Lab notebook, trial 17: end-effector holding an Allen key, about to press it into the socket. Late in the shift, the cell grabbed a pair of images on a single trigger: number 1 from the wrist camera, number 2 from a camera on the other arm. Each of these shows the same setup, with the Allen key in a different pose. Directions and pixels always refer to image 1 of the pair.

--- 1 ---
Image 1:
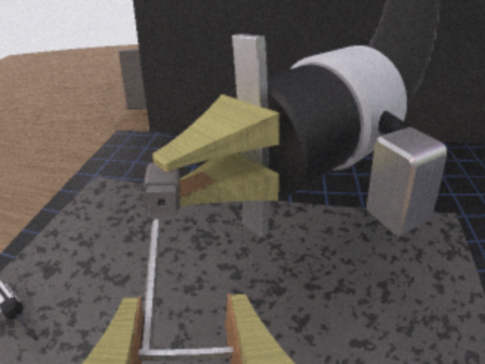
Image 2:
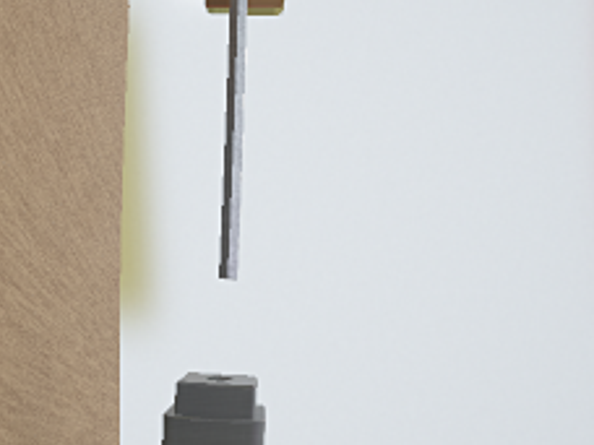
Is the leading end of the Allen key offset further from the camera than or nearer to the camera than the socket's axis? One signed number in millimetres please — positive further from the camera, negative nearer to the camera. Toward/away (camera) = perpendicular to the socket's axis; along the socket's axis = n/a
0
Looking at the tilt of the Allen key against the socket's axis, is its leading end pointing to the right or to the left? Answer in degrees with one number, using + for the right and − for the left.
0
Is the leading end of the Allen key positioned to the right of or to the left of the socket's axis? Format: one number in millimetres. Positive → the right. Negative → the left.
-1
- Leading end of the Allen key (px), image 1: x=156, y=222

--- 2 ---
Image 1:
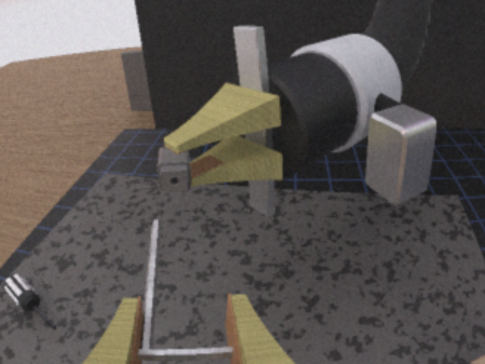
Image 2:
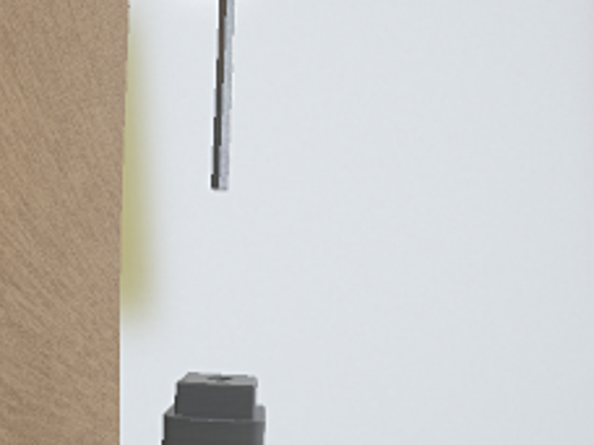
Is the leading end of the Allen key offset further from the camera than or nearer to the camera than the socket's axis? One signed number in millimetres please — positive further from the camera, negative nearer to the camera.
2
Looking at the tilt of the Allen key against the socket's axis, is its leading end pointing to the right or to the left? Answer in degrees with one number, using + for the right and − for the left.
0
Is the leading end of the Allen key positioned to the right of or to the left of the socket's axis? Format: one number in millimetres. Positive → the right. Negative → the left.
-6
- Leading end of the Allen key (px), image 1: x=156, y=222

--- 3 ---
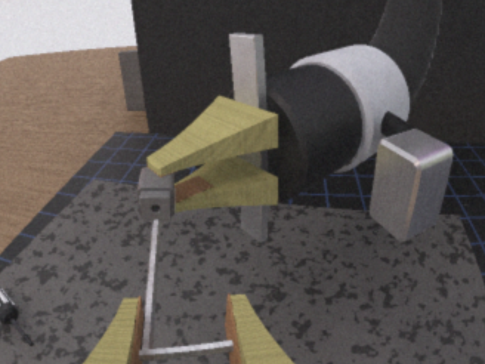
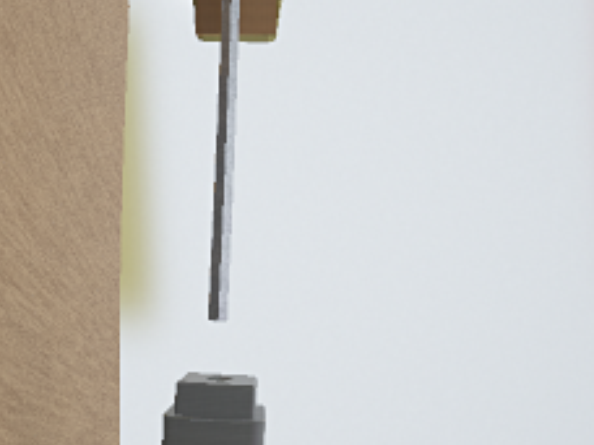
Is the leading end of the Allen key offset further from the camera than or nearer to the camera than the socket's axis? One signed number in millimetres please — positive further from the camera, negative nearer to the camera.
0
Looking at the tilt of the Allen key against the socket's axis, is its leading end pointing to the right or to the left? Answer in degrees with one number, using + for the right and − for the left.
0
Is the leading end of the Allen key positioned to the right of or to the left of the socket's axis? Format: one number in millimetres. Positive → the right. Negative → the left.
1
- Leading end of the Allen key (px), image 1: x=156, y=222
